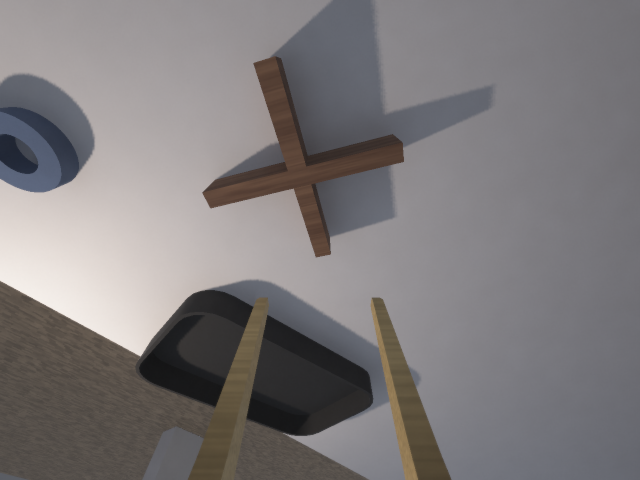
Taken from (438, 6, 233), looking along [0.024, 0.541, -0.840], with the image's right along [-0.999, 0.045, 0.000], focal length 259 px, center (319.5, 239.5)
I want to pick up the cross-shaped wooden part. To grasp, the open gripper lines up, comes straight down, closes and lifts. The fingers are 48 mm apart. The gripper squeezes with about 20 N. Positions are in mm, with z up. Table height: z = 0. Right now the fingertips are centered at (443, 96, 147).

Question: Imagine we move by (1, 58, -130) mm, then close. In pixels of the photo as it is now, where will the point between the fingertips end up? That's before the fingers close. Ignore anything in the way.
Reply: (321, 247)

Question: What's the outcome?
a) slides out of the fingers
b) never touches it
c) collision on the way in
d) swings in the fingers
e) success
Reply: e
